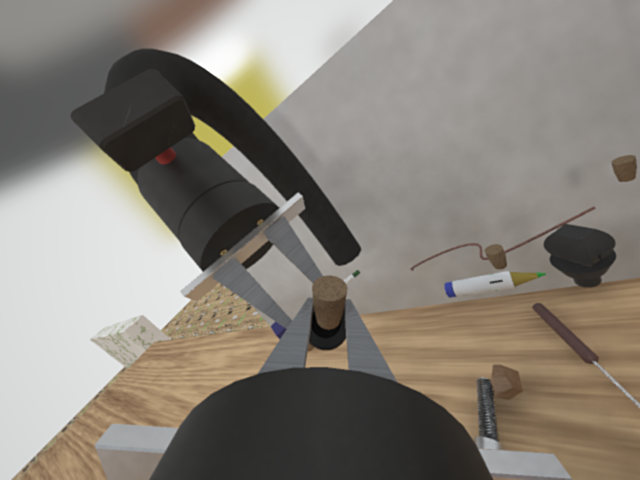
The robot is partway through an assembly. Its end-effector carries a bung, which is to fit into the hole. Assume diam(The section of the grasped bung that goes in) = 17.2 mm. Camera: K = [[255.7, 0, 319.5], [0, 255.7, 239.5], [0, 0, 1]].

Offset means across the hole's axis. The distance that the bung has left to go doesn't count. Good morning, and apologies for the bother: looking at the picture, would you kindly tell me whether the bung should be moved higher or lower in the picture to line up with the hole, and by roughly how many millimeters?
Lower, by 1 mm

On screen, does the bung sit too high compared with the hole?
Yes

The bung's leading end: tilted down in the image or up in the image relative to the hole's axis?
Down

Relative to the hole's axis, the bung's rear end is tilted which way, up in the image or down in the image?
Up

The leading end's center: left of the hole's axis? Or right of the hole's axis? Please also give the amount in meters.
Right, 0.002 m
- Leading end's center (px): (328, 319)
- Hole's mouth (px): (325, 321)
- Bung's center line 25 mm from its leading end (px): (329, 288)
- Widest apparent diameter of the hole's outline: 32 px
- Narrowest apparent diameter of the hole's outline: 31 px
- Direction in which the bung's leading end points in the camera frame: [-0.01, 0.82, 0.57]
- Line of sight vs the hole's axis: 5°
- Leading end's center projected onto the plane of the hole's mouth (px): (328, 320)
